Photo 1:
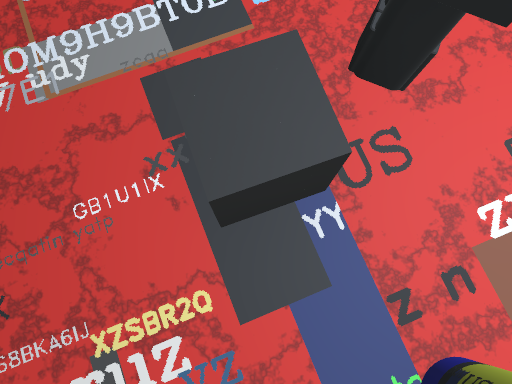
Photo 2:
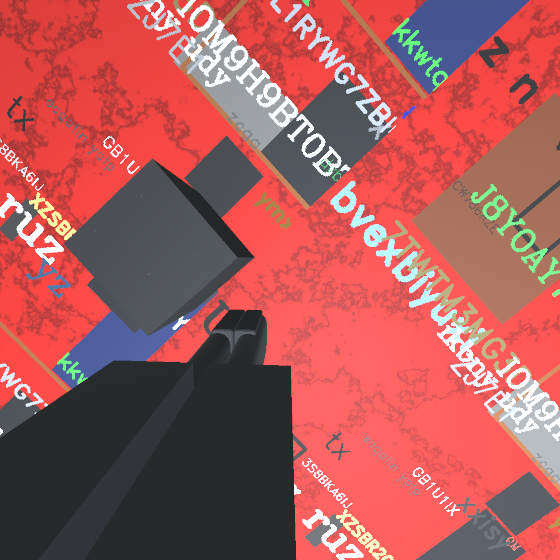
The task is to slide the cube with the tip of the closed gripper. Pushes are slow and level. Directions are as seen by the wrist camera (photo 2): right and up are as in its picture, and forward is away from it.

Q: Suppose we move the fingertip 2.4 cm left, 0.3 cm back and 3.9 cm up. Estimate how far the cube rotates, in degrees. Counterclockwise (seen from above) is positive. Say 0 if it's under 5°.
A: 24
